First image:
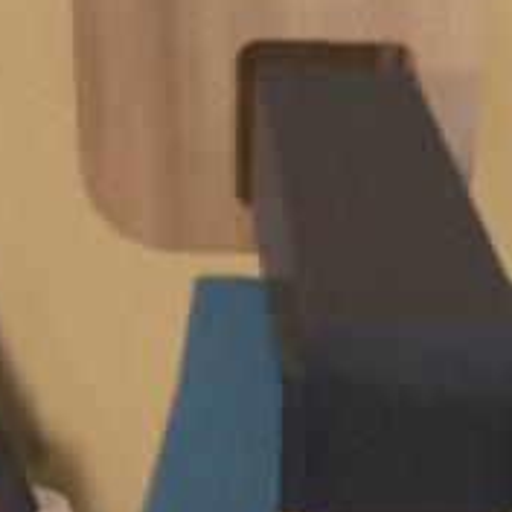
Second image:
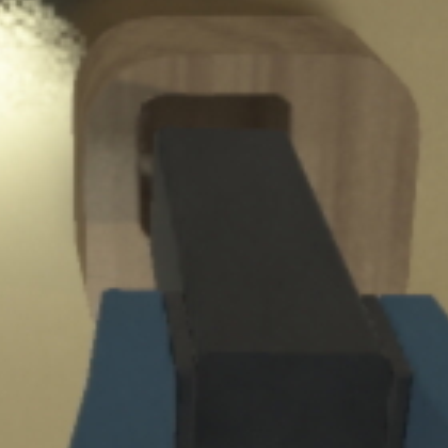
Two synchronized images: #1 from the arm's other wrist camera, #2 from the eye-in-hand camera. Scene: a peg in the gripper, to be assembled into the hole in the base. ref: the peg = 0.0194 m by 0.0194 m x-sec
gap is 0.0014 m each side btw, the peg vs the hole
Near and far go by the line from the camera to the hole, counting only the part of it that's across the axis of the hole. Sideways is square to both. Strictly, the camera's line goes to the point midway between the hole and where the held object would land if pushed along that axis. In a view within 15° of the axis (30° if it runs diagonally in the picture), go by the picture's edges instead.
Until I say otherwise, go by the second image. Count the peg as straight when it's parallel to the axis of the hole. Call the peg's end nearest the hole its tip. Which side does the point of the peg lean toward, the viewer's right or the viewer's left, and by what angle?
The viewer's right, 3°

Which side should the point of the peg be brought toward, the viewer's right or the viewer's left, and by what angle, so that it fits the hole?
The viewer's left, 3°

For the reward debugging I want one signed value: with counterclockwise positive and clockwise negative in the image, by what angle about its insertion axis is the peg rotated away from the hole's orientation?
-2°

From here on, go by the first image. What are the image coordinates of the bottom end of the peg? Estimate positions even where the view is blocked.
(333, 145)

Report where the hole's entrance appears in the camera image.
(326, 129)

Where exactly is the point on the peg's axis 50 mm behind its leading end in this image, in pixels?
(381, 309)

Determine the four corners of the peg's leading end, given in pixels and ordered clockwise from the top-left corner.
(256, 63), (418, 69), (406, 222), (250, 218)

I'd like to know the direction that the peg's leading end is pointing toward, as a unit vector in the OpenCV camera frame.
[-0.11, -0.45, 0.88]

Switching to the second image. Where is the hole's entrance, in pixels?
(214, 169)

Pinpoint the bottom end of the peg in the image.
(219, 194)

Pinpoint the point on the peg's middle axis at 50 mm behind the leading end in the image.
(259, 337)

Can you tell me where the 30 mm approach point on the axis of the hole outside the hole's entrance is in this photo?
(249, 240)

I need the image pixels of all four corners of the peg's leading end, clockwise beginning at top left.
(154, 126), (291, 130), (281, 259), (149, 256)

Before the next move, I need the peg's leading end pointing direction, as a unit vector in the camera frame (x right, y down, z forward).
[-0.11, -0.45, 0.88]

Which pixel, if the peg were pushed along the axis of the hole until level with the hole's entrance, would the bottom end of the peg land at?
(210, 175)

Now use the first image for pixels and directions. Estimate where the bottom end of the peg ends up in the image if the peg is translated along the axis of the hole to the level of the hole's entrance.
(331, 122)
